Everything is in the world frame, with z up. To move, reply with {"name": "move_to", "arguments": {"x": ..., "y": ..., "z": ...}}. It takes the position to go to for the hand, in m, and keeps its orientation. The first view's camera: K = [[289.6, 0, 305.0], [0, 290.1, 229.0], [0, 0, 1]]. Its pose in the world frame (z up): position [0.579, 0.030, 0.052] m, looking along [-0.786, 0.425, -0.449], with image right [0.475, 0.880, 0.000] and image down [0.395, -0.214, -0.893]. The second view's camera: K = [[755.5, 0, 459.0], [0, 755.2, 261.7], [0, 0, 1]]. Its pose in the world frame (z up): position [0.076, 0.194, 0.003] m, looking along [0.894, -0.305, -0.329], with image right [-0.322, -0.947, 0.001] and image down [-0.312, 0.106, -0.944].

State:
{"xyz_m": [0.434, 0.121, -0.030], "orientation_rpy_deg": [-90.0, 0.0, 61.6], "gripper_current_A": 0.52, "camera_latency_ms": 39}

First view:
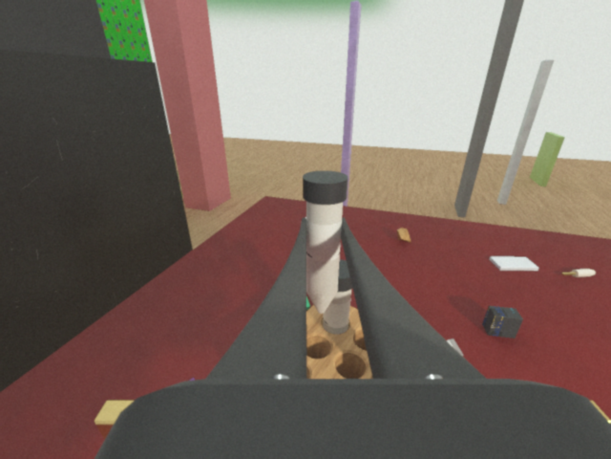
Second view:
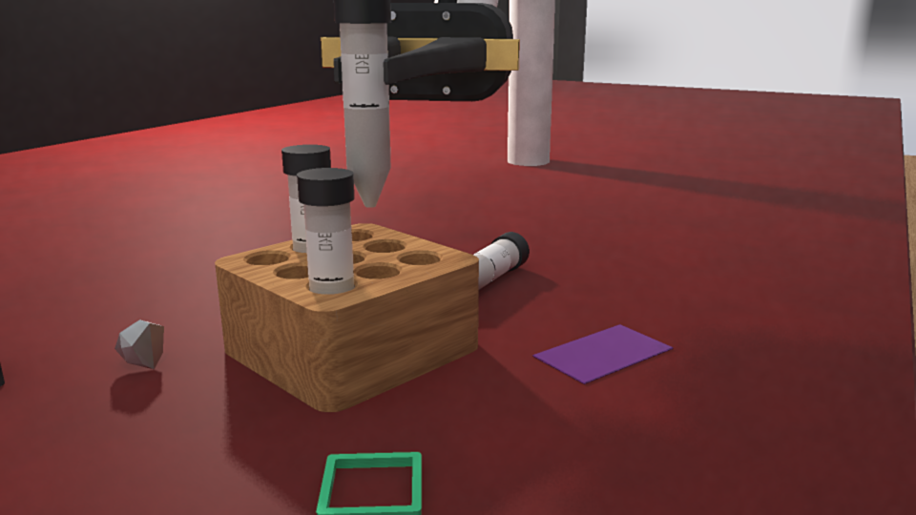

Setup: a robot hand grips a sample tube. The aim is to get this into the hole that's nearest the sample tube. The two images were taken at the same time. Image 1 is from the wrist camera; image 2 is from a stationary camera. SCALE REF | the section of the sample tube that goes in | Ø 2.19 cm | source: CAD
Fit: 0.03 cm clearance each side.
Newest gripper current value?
0.52 A
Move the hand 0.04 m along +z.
{"name": "move_to", "arguments": {"x": 0.434, "y": 0.121, "z": 0.010}}
